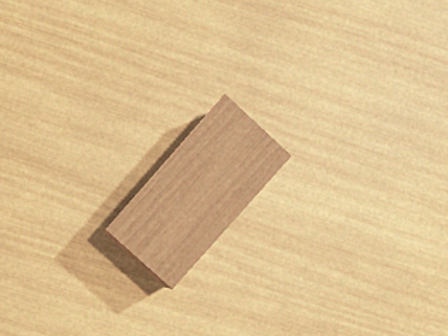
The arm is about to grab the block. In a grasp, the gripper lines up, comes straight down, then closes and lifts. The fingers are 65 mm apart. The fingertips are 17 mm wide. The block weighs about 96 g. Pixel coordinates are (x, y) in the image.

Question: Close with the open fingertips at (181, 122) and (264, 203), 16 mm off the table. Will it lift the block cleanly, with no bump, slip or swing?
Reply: Yes
